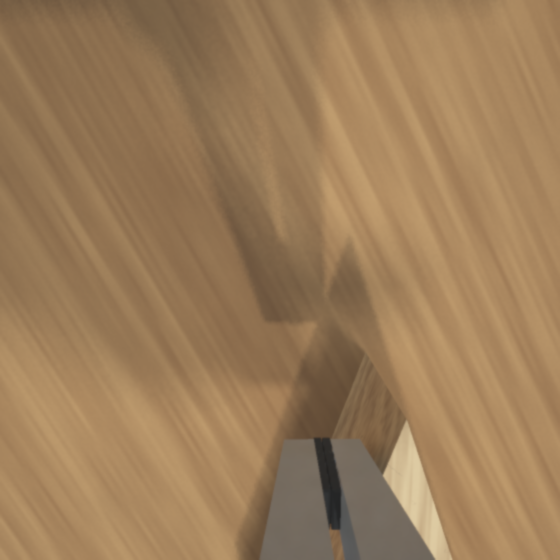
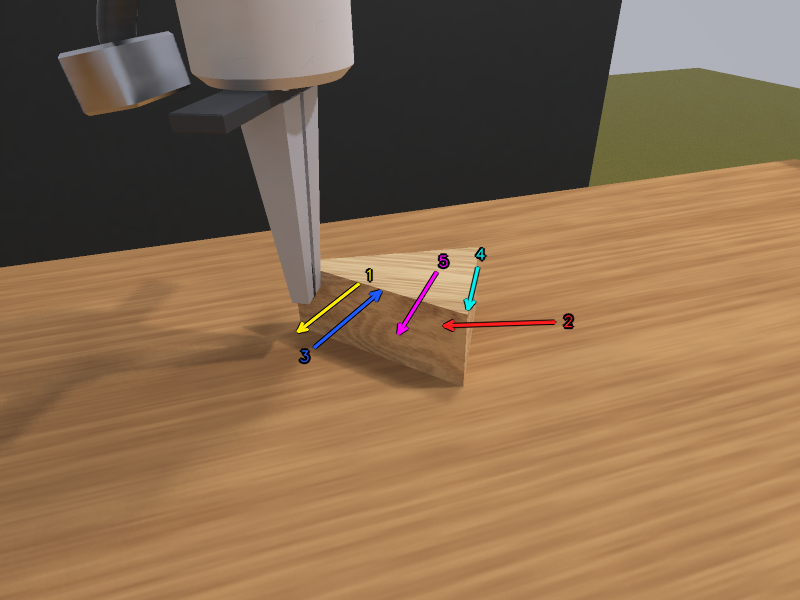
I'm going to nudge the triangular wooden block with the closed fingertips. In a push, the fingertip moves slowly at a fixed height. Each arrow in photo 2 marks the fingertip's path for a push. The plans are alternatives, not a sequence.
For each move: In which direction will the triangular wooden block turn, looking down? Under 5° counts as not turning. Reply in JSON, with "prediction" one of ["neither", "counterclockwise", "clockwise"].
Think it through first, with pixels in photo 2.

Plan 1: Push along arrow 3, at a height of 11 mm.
Center of mass: (410, 306)
Path: (314, 346) to (379, 291)
Looking along the push, its line passes 33 mm left of the center of mass.
Pushing on the left turns it clockwise.
Answer: {"prediction": "clockwise"}

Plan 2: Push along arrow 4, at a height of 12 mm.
Center of mass: (410, 306)
Path: (477, 268) to (468, 308)
Looking along the push, its line passes 29 mm left of the center of mass.
Pushing on the left turns it clockwise.
Answer: {"prediction": "clockwise"}
